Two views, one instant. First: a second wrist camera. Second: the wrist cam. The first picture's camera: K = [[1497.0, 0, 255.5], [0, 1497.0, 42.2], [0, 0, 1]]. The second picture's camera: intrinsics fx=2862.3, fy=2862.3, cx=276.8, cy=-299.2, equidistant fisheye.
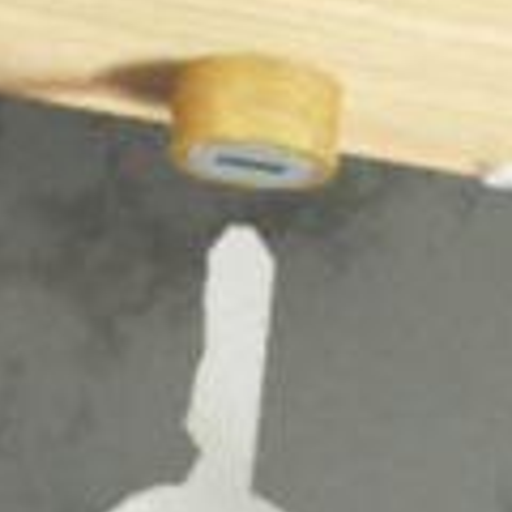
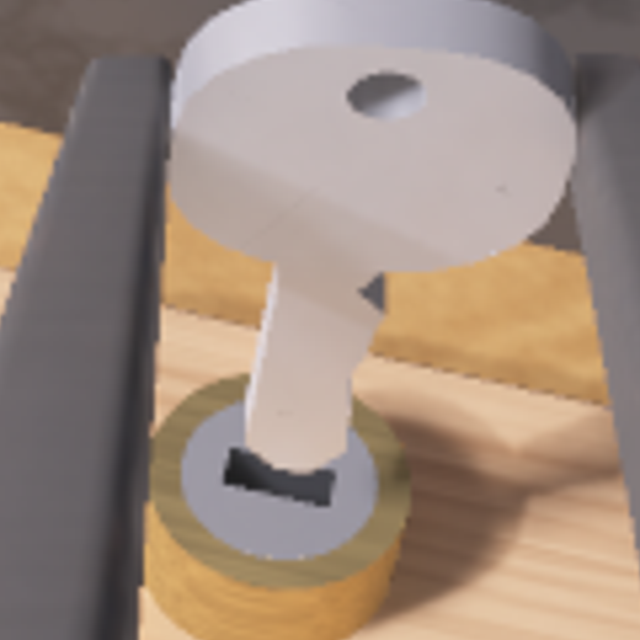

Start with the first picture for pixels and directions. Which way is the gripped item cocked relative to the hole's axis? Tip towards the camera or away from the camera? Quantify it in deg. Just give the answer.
Away, 7°
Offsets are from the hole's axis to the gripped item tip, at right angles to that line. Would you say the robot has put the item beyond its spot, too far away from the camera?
No
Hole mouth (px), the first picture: (250, 164)
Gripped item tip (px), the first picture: (241, 232)
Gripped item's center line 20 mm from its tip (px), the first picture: (216, 442)
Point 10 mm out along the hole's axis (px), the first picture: (238, 262)
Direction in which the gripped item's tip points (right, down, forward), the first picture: [0.11, -0.88, 0.46]
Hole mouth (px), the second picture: (279, 477)
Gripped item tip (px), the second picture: (294, 451)
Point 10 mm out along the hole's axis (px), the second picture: (297, 387)
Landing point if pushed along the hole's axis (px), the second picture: (279, 521)
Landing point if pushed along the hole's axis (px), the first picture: (250, 154)
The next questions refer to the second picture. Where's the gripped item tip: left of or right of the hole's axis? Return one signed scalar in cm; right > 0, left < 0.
0.06
